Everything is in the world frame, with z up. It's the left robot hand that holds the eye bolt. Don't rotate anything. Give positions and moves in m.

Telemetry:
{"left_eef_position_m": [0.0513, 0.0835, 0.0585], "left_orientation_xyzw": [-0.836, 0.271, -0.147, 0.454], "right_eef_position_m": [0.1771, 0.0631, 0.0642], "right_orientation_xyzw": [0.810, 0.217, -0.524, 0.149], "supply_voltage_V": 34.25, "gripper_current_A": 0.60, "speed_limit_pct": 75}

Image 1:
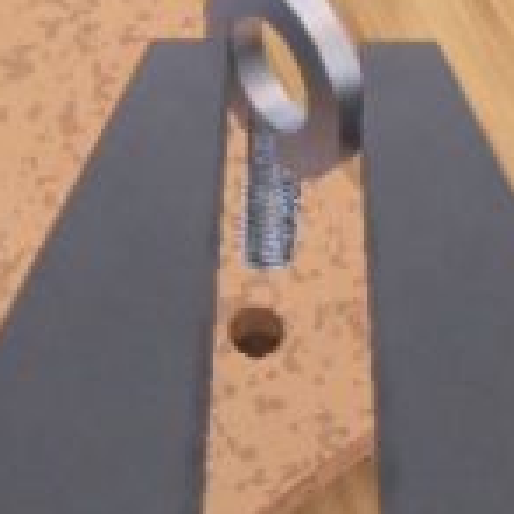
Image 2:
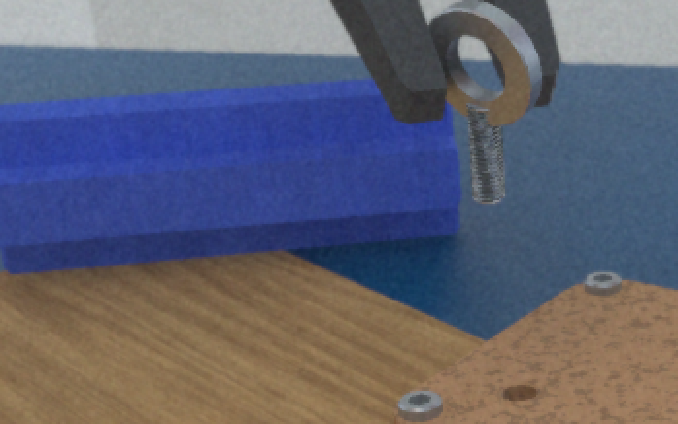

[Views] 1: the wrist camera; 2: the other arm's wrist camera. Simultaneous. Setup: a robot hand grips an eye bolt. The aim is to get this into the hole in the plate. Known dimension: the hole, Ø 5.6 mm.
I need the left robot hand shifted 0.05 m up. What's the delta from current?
[0.0000, 0.0000, 0.0500]

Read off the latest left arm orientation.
[-0.836, 0.271, -0.147, 0.454]

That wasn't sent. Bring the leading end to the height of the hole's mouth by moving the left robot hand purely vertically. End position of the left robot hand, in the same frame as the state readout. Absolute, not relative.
[0.0513, 0.0835, 0.0284]
